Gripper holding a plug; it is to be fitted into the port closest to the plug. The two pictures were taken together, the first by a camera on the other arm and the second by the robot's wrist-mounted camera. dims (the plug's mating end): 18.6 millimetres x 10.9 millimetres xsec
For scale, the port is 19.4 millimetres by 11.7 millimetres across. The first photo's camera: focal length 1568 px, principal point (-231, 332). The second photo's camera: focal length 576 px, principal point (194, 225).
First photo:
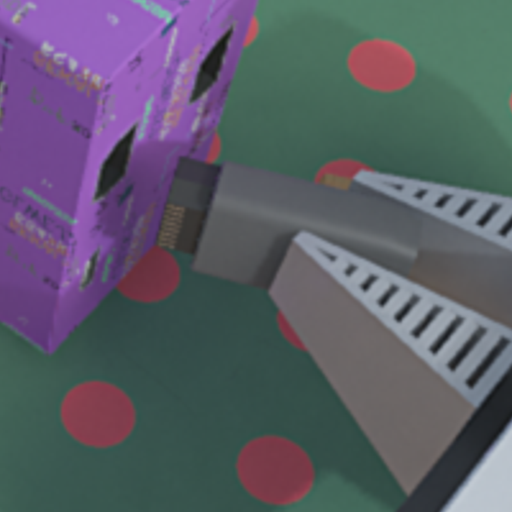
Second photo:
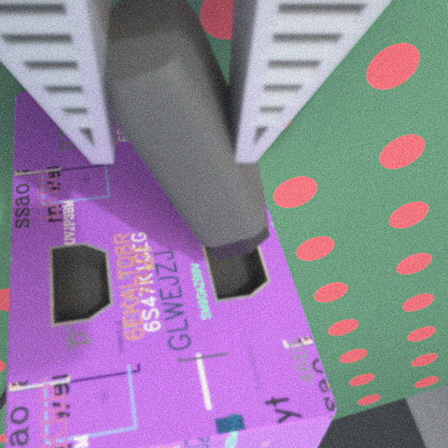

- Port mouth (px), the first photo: (114, 165)
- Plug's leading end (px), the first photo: (165, 204)
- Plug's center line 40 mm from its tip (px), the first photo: (364, 256)
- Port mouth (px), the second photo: (234, 259)
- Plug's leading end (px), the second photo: (241, 216)
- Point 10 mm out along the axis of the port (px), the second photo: (237, 231)
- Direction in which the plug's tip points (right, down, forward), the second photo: [0.36, 0.53, 0.77]
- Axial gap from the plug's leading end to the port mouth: 14 mm
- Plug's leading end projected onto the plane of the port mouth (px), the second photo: (236, 256)
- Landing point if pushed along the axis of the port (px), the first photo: (111, 169)
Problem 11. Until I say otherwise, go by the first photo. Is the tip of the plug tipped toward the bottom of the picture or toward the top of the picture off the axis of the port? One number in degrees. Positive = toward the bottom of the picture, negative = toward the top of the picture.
19
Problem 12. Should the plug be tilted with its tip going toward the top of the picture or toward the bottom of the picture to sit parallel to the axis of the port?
Up
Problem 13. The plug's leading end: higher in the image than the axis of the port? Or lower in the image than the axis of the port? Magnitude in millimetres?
Lower, 1 mm
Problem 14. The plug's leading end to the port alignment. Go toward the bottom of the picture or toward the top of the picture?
Up
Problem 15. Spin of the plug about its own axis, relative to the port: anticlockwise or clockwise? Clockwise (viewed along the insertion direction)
Clockwise
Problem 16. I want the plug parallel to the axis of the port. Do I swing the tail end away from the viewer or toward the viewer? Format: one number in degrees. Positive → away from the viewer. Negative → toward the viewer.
-12
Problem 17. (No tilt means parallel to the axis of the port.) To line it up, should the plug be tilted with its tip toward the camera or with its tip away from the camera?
Tilt it 12° with its tip away from the camera.
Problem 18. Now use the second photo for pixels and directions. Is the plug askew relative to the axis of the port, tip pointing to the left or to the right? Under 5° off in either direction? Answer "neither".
Right
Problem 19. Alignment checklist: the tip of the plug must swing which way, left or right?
left
